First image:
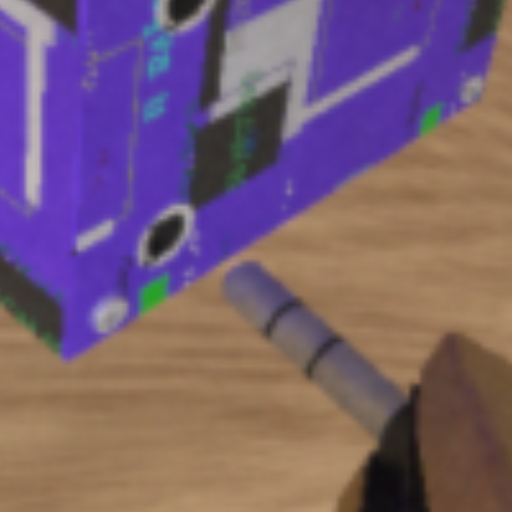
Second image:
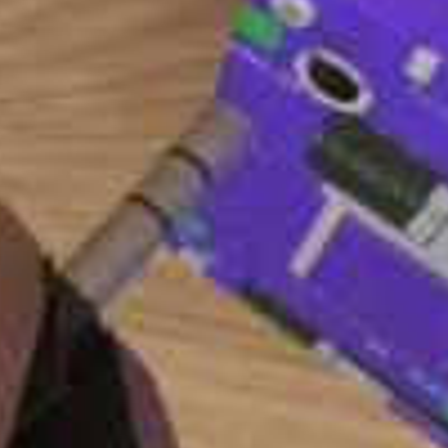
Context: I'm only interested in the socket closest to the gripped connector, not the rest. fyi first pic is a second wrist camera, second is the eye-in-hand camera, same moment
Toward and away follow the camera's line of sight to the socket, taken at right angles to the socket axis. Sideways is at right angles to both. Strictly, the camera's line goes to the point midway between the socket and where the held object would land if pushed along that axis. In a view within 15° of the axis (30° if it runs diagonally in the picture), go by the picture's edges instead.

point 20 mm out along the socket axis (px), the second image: x=226, y=214
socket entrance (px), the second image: x=332, y=81
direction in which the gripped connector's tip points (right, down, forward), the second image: [0.66, -0.66, 0.37]
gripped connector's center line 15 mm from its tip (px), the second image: x=156, y=206
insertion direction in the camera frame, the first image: [-0.77, -0.49, 0.41]
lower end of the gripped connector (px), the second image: x=237, y=116
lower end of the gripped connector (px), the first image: x=235, y=276
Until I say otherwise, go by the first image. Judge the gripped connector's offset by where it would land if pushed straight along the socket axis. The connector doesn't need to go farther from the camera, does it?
No, it doesn't.
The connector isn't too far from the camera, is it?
Yes, it is.
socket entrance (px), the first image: x=165, y=235
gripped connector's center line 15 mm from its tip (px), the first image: x=316, y=349
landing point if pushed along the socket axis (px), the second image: x=269, y=77
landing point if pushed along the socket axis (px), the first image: x=200, y=249
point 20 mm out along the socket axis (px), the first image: x=282, y=326
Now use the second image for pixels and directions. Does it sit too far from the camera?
Yes.
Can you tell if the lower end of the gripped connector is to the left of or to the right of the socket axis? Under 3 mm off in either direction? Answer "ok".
left
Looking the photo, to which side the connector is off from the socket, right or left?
Left
